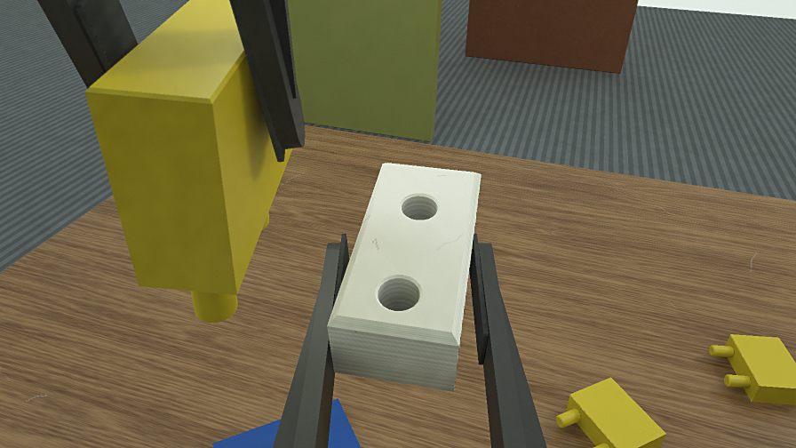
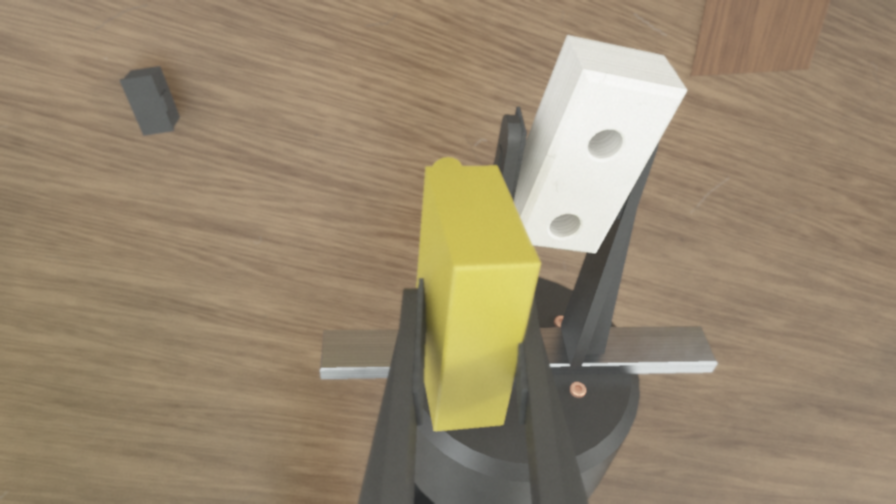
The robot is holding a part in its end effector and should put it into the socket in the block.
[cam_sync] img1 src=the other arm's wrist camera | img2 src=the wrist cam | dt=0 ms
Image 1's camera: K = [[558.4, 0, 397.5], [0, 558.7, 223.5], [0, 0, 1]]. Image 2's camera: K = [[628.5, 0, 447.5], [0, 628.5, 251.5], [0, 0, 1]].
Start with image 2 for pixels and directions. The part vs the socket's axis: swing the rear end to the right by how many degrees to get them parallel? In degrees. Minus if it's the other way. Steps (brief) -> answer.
Leading end at (441, 215)
30 mm back along its center line: (468, 308)
If it were straight, that would be at (452, 319)
The difference has a component of 18.5 px to the right
At about 5.3 px/mm, that's 18.5 / 5.3 = 3.5 mm
Its rear end leans asin(3.5 / 30) = 7° that way, so its leading end points to the left
Final answer: -7

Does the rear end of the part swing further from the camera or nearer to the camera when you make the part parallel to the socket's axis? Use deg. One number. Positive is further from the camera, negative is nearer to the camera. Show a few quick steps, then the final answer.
If it were straight, the part would be seen about 41° from end-on
It's seen about 37° from end-on
Its rear end leans 41 - 37 = 4° nearer to the camera, so its leading end points further from the camera
Final answer: 4

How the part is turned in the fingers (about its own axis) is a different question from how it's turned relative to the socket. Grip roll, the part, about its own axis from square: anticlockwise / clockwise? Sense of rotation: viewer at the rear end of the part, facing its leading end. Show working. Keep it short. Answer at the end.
Across its leading end, its midline runs from (427, 215) to (456, 214)
Square in the fingers, that would run from (427, 217) to (456, 213)
So it's rolled about 7° clockwise
Final answer: Clockwise

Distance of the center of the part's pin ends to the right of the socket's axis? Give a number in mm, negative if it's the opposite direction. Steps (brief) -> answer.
Leading end at (441, 215), socket at (584, 188)
Gap along the axis ≈ 1.9 mm
Pushed straight in, it lands at (441, 209)
Its miss has a component of 144.4 px to the left
Scale that way ≈ 4.5 px/mm
Offset = 144.4 / 4.5 = 32.1 mm
Final answer: -32.1

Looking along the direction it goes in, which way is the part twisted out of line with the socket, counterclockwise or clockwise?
It's twisted 8° counterclockwise out of line.

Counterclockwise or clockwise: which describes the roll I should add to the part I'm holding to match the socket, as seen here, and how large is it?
Clockwise, 8°.
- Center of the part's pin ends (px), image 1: (235, 262)
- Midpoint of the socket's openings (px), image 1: (409, 246)
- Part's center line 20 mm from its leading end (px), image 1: (224, 169)
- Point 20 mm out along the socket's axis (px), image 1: (410, 162)
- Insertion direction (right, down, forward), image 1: [0.01, 0.73, 0.69]
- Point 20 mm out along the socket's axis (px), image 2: (607, 251)
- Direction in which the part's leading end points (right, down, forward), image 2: [-0.17, -0.62, 0.76]
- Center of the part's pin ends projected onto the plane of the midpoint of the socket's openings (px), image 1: (238, 269)
